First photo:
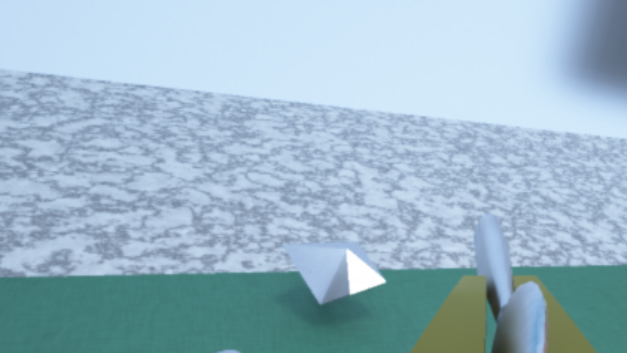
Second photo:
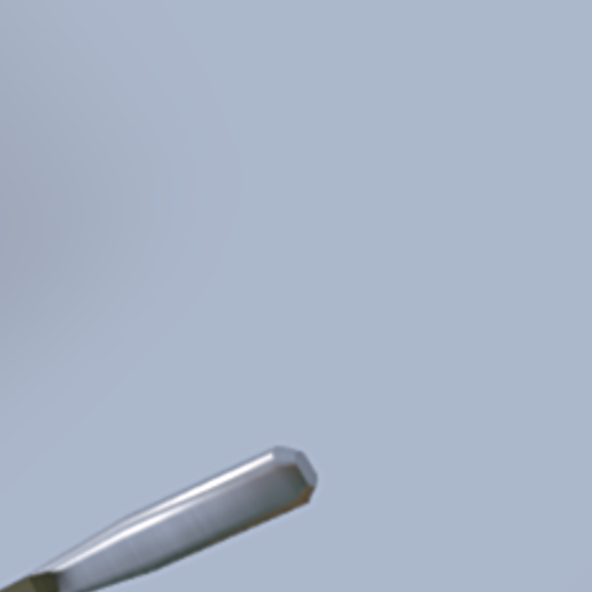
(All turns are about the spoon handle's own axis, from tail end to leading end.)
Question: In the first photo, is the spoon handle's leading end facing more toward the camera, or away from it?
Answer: away
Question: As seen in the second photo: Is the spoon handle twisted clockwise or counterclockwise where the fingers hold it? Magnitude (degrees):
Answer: counterclockwise, 19°
